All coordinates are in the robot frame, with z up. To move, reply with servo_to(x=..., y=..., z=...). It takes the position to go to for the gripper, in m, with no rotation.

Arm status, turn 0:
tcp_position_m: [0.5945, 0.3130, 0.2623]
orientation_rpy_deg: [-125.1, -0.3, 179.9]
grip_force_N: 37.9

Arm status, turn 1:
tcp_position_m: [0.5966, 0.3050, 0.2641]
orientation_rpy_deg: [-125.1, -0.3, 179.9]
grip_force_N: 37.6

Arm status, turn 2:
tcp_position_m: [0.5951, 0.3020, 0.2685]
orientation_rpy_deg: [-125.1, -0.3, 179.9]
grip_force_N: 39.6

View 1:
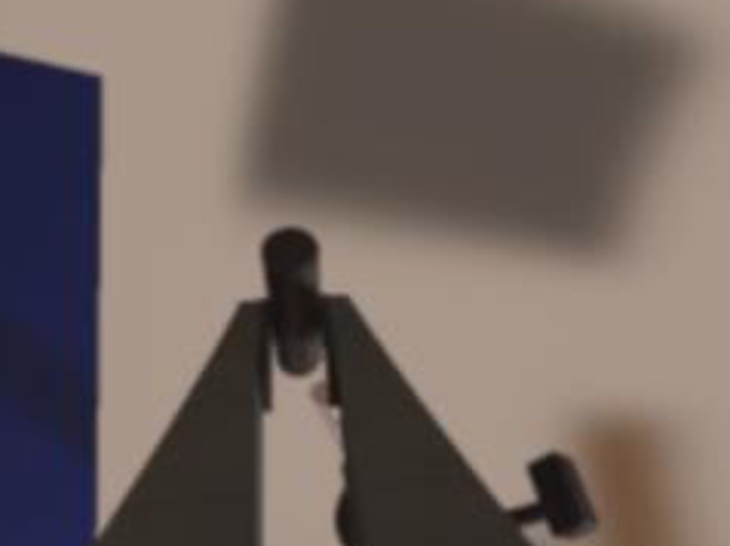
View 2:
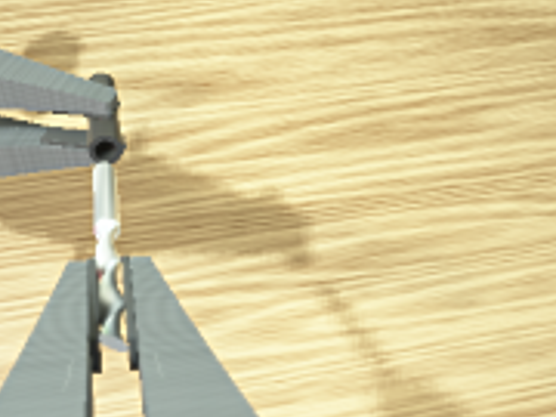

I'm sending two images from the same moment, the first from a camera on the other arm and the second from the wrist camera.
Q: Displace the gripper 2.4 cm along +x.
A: servo_to(x=0.6191, y=0.3020, z=0.2685)
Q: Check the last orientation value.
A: [-125.1, -0.3, 179.9]
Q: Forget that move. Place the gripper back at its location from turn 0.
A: servo_to(x=0.5945, y=0.3130, z=0.2623)
